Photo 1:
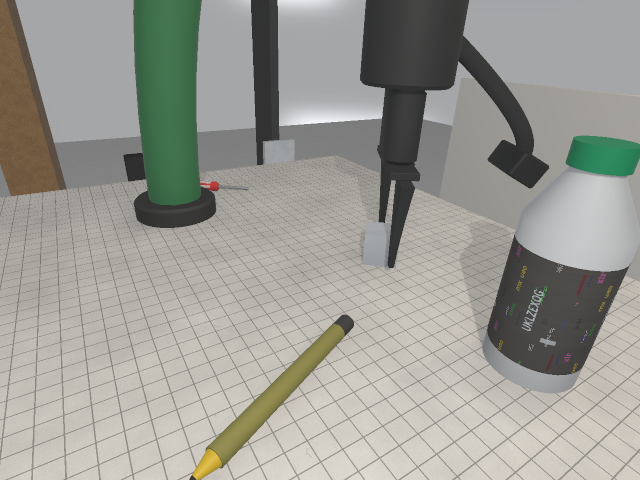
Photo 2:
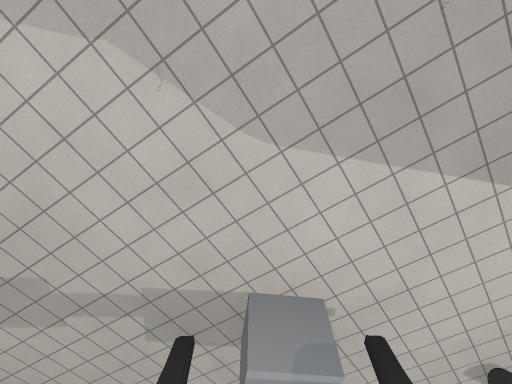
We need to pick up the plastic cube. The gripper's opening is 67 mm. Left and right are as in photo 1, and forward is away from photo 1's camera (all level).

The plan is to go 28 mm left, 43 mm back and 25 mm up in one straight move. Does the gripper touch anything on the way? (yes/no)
yes
